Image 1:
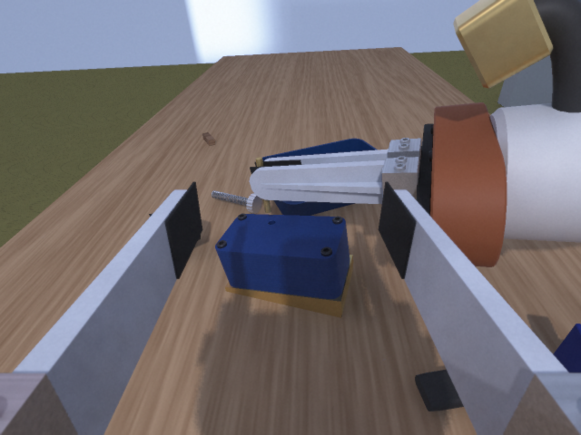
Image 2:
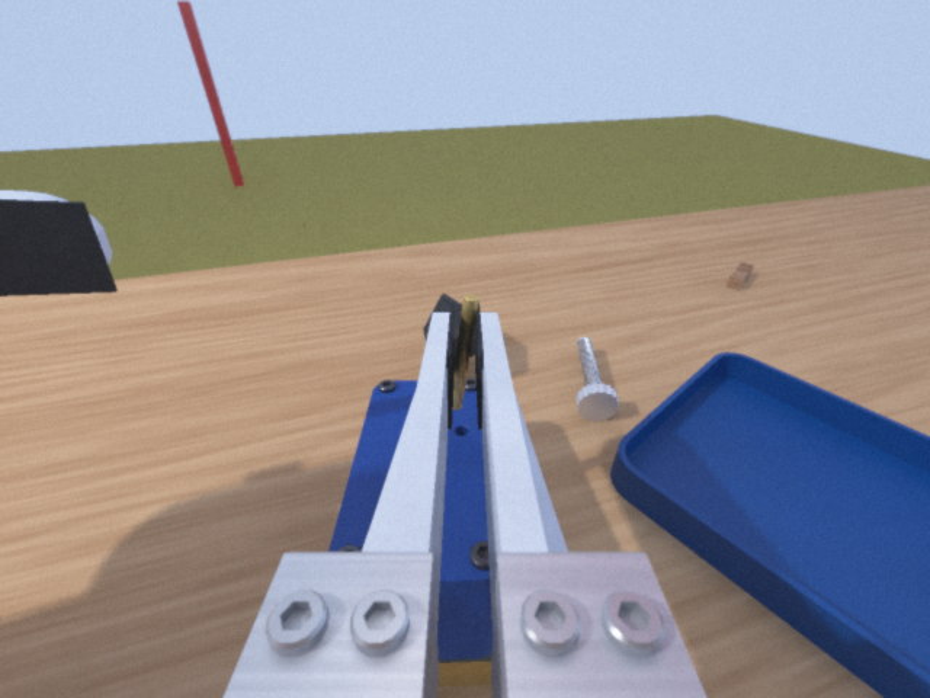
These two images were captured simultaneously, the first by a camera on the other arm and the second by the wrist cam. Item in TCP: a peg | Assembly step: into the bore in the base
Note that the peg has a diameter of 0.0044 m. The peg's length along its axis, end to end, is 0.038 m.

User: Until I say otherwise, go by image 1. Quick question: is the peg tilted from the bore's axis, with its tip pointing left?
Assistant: yes
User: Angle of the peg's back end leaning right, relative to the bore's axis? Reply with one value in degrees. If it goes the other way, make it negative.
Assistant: 4.6
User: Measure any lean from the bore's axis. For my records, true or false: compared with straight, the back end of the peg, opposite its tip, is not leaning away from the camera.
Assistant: False
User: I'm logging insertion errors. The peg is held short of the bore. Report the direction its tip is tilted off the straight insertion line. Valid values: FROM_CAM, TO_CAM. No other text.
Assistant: TO_CAM
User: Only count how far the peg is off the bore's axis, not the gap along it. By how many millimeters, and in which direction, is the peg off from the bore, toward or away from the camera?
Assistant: 2 mm toward the camera
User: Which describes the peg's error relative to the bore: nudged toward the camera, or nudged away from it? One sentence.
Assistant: It's nudged toward the camera.
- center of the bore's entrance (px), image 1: x=271, y=222
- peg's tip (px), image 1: x=268, y=211
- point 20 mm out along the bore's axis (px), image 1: x=265, y=198
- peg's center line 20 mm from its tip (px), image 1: x=263, y=184
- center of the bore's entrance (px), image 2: x=461, y=430
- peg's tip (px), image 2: x=455, y=406
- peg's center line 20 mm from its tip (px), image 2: x=463, y=353
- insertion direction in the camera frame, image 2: [0.00, 0.87, 0.49]
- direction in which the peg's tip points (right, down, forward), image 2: [-0.13, 0.86, 0.49]
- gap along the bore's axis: 11 mm
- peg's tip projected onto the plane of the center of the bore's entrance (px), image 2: x=455, y=431
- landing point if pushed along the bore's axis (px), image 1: x=271, y=224
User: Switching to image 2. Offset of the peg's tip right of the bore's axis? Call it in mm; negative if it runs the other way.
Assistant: -2
